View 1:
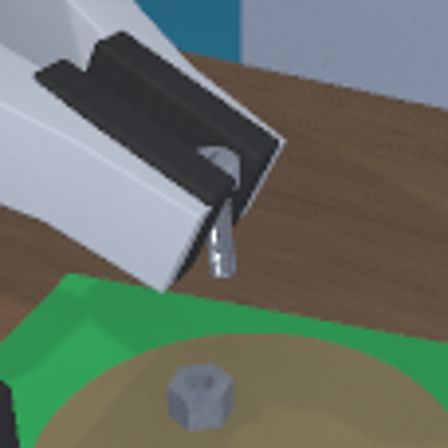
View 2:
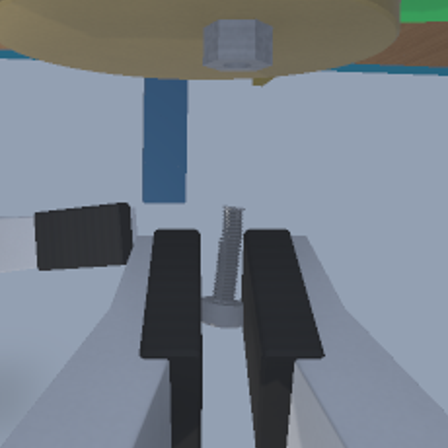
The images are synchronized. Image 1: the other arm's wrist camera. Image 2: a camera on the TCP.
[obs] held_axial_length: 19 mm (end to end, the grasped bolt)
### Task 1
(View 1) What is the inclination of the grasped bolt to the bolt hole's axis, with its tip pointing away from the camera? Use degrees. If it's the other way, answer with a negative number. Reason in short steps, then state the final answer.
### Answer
If it were straight, the grasped bolt would be seen about 59° from end-on
It's seen about 54° from end-on
Its rear end leans 59 - 54 = 5° closer to the camera, so its tip points farther from the camera
Answer: +5
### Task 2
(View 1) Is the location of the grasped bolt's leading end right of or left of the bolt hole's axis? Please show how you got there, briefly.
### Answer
Tip at (223, 270), bolt hole at (200, 382)
Gap along the axis ≈ 22.7 mm
Pushed straight in, it lands at (226, 389)
Its miss has a component of 26.2 px right
Scale that way ≈ 6.06 px/mm
Offset = 26.2 / 6.06 = 4.3 mm
Answer: Right
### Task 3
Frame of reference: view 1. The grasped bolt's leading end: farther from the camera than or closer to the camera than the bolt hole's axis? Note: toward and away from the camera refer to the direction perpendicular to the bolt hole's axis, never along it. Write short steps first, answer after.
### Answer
View 1: tip at (223, 270), bolt hole at (200, 382)
View 2: tip at (234, 206), bolt hole at (237, 65)
Let g be the gap along the axis, d the offset away from view 1's camera, and s the offset to the right in view 1
s ≈ 4.3 mm
In view 1 it looks 16.6 mm out along the axis: 0.79 g + 0.61 d - 0.01 s = 16.6
In view 2 it looks -0.1 mm across the axis (right is positive): 0.91 d + 0.41 s = -0.1
Solving: g = 22.6 mm, d = -2.0 mm
Answer: Closer
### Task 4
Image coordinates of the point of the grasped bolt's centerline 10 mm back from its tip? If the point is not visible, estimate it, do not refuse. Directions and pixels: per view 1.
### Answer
(217, 215)
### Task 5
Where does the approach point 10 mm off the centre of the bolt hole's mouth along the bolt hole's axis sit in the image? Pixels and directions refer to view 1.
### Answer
(197, 332)
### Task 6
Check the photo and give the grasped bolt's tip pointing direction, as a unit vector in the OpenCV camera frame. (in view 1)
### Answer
[0.03, 0.79, 0.61]
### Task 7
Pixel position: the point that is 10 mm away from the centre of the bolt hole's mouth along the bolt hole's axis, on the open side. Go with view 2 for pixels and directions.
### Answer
(236, 128)
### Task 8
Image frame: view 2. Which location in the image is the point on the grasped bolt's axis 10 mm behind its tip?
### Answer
(227, 266)
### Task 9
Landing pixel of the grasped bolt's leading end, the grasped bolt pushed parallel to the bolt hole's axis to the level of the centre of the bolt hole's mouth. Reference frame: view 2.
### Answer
(236, 71)
